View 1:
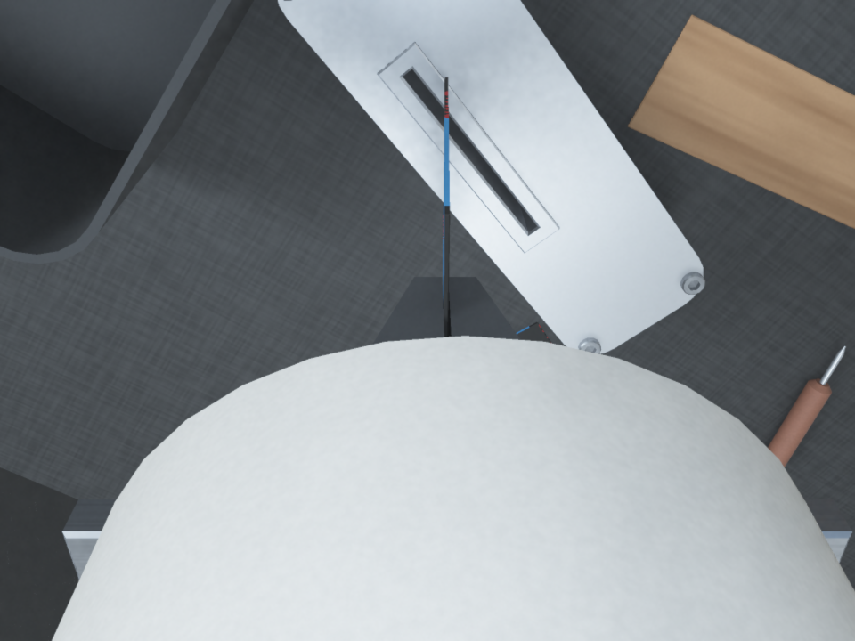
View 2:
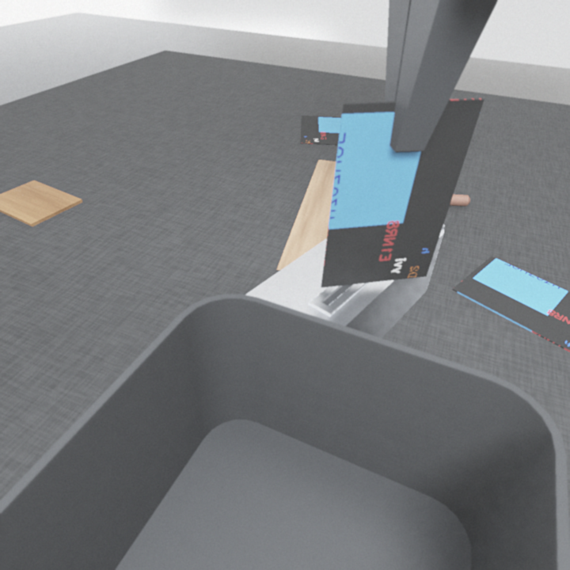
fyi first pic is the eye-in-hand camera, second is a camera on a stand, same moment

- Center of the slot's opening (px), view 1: [473, 156]
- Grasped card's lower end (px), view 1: [445, 177]
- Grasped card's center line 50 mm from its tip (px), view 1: [445, 262]
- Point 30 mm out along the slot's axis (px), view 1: [482, 199]
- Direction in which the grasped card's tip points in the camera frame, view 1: [0.02, -0.52, 0.85]
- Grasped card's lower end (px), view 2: [374, 281]
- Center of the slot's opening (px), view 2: [358, 275]
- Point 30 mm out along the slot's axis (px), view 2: [367, 223]
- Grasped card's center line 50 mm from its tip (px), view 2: [395, 190]
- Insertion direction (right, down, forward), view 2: [-0.03, 0.77, 0.63]
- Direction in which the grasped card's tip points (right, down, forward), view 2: [-0.04, 0.75, 0.66]
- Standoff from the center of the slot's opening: 1.2 mm
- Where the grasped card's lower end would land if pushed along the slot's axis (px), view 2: [374, 283]
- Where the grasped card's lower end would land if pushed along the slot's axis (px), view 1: [445, 176]

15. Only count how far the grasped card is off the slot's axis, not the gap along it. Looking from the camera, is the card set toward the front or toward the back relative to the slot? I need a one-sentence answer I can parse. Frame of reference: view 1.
It is set toward the back.

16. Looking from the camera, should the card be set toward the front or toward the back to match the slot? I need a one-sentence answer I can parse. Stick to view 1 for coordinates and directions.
It should be set toward the front.

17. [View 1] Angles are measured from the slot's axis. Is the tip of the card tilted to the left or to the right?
The tip is tilted to the right.

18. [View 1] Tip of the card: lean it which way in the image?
Left

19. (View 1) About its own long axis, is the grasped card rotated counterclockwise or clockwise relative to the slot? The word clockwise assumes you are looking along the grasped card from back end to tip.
Clockwise

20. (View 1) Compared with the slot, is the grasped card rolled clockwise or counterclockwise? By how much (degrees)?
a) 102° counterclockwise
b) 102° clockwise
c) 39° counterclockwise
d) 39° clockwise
d
